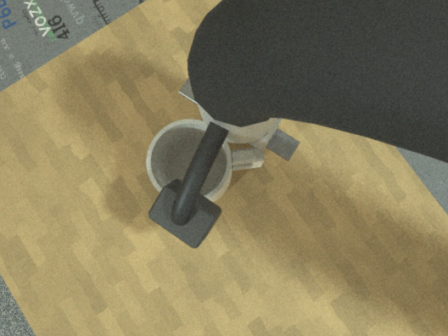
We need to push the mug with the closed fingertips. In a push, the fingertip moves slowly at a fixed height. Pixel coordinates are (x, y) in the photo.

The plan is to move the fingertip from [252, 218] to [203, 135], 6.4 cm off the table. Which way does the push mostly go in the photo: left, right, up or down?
up

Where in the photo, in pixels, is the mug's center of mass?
[200, 166]

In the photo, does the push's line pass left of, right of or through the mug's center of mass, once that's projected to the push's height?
Right of it

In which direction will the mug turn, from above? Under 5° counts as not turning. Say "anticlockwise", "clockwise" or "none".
anticlockwise
